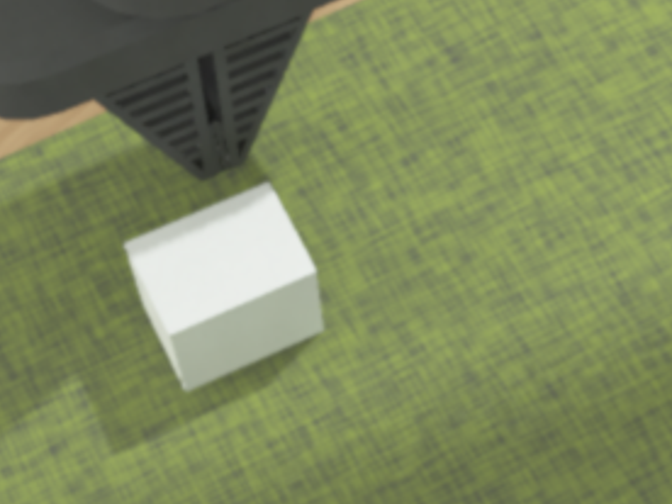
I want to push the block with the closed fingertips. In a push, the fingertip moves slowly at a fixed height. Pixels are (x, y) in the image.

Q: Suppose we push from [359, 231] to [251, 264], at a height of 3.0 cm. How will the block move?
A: It slides along with almost no turn.
